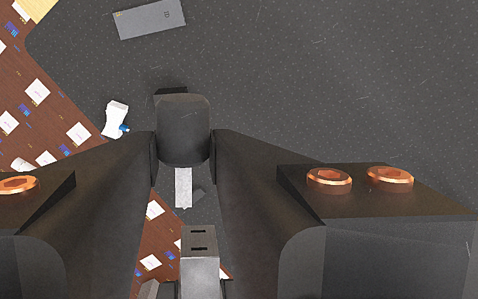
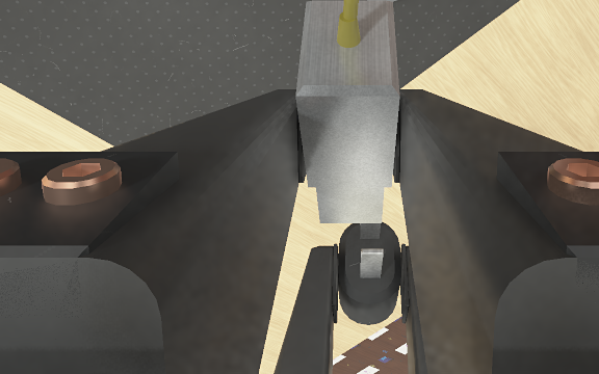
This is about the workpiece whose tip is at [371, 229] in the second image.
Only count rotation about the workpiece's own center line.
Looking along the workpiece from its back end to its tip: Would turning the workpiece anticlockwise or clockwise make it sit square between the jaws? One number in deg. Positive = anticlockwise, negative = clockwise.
0
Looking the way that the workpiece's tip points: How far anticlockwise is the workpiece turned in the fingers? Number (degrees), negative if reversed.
0
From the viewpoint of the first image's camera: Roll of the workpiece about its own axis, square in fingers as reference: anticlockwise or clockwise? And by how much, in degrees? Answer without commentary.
0 degrees
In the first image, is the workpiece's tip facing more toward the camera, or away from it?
Away
